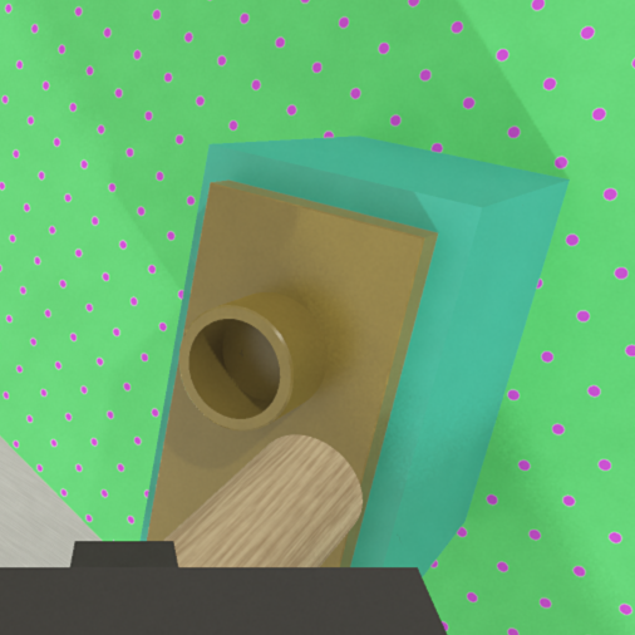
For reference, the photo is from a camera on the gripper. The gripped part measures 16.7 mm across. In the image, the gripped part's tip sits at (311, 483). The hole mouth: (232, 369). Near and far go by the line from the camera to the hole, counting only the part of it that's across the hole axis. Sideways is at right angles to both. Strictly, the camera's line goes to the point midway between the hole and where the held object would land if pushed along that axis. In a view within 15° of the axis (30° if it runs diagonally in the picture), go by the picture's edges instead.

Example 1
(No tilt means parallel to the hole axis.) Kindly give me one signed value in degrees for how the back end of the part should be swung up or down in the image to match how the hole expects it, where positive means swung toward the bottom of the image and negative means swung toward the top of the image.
-6.1°
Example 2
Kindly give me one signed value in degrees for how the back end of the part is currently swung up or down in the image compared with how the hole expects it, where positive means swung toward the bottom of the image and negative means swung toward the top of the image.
+6.1°
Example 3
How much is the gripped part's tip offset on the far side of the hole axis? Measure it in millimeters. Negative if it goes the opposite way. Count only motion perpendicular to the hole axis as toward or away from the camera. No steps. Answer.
-12.7
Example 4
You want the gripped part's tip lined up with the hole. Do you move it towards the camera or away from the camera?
away
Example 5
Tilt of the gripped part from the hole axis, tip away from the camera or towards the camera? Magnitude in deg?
7.3° towards
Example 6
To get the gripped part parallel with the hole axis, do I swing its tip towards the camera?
no
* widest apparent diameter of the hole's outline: 103 px
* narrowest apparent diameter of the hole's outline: 87 px
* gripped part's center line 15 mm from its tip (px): (263, 533)
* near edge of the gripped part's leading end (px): (347, 465)
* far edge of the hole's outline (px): (197, 393)
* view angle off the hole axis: 31.7°
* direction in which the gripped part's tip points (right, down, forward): [0.59, -0.34, 0.73]
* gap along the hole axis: 18.9 mm
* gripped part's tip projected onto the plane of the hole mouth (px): (358, 445)
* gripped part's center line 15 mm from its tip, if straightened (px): (266, 518)
